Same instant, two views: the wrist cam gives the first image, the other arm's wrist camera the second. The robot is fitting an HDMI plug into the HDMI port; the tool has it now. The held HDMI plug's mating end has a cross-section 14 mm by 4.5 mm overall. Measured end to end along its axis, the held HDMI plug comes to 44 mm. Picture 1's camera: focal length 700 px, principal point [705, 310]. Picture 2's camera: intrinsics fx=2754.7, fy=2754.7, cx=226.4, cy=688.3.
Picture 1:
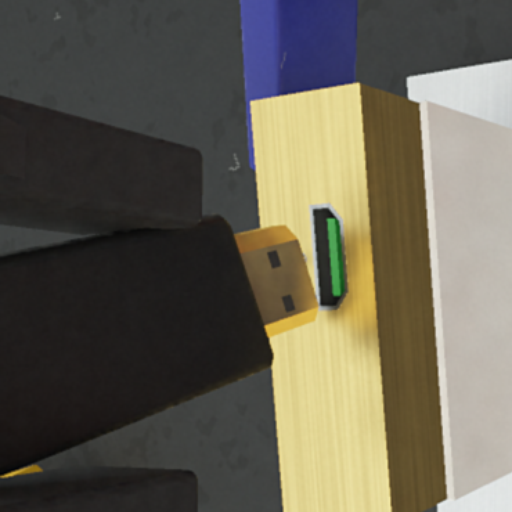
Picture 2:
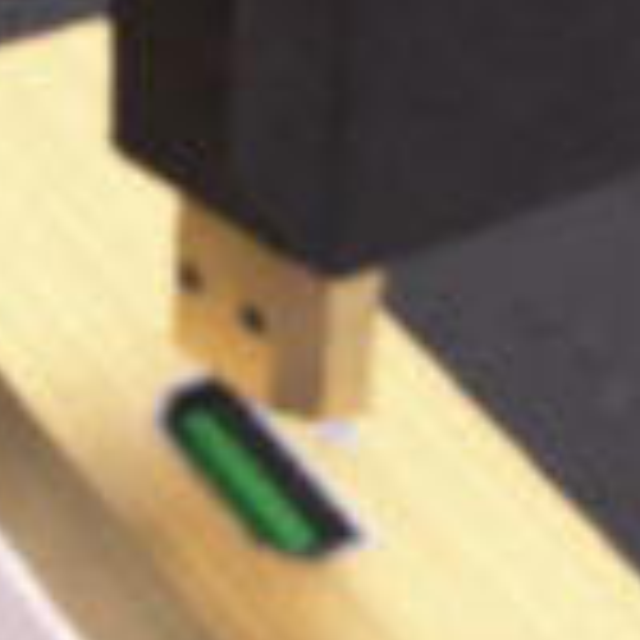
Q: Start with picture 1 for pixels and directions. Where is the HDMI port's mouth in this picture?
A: [329, 257]

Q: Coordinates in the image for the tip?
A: [299, 273]

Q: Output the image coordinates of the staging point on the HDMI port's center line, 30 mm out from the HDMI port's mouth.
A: [95, 253]

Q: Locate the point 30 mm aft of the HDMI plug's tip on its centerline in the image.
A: [36, 351]

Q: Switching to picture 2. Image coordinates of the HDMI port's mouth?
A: [249, 467]

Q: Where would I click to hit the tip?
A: [257, 374]

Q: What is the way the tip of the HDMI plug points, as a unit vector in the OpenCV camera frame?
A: [-0.04, 0.88, 0.48]

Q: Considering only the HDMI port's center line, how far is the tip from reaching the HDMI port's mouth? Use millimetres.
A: 3.8 mm

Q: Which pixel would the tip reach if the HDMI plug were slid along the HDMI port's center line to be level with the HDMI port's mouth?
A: [254, 432]

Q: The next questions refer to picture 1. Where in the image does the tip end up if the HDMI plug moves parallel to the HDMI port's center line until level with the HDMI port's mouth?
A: [322, 273]

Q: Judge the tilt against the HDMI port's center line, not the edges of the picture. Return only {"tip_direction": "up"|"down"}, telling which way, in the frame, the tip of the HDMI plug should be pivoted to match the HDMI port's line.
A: {"tip_direction": "down"}

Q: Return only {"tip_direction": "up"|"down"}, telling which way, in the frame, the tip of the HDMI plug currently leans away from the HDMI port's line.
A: {"tip_direction": "up"}

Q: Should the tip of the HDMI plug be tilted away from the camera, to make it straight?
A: Yes

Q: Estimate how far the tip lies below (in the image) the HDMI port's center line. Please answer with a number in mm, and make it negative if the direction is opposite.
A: +2.3

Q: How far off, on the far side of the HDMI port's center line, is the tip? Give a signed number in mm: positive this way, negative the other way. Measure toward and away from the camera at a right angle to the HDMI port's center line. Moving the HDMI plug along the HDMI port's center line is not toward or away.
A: +1.4

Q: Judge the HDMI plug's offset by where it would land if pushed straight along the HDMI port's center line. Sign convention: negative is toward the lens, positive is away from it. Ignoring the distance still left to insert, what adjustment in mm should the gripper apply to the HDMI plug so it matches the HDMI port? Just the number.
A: -1.4

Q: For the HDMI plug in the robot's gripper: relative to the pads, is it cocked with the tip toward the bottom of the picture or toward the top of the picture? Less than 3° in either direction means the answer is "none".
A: Up

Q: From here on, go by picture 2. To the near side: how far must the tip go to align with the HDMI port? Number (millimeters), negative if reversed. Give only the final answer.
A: +2.7
